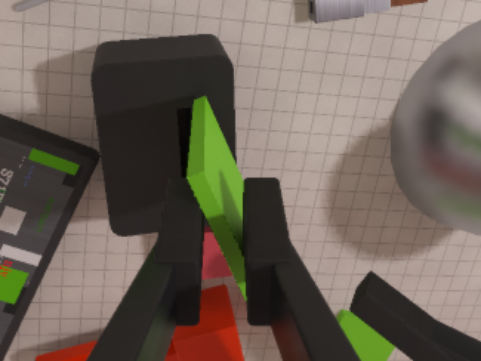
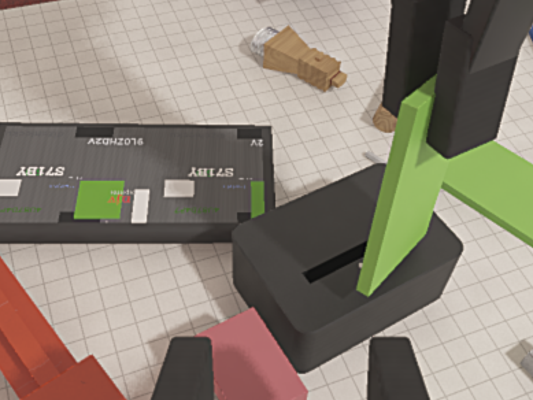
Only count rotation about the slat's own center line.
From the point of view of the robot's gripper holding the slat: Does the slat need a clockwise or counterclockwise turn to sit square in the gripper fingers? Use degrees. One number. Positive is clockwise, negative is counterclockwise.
23

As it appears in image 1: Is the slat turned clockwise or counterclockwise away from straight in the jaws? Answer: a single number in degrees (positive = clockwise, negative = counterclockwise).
-23

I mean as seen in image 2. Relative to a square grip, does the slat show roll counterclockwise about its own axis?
Yes
